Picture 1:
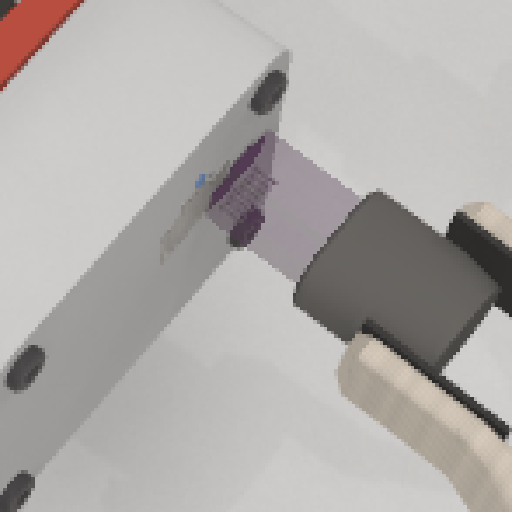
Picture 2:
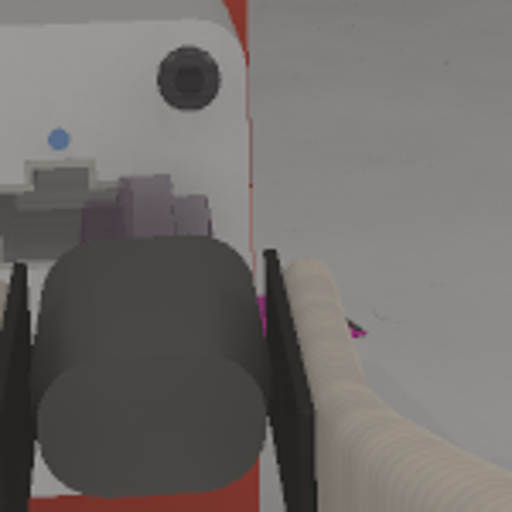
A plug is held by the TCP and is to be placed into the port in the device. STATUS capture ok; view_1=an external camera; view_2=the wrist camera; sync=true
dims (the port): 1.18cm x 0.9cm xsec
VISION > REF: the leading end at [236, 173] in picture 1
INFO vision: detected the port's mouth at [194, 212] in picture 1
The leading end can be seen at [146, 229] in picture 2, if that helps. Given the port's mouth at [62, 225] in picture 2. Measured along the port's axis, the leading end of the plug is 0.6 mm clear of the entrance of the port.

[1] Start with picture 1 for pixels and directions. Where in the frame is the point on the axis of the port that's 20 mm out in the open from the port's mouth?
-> [325, 305]

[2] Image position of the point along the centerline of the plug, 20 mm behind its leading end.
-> [366, 268]

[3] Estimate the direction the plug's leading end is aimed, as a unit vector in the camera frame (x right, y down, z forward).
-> [-0.78, -0.57, 0.26]

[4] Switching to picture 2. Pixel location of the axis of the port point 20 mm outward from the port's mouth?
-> [49, 310]

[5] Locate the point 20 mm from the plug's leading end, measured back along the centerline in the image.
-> [149, 328]

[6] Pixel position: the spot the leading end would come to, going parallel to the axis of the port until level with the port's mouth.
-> [146, 227]

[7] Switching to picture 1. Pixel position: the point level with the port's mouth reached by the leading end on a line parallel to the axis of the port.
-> [232, 170]

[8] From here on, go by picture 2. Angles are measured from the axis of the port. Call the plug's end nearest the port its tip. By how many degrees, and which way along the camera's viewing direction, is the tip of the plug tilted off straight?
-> 3° toward the camera

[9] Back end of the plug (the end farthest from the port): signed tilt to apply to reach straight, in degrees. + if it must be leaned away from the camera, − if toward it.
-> -3°

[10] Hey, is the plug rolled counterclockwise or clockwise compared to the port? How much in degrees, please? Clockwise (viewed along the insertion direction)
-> 1 degree counterclockwise

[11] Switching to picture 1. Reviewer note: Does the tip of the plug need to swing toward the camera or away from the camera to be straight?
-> The tip needs to swing 3° away from the camera.

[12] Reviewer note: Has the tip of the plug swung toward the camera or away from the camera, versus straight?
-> The tip has swung 3° toward the camera.
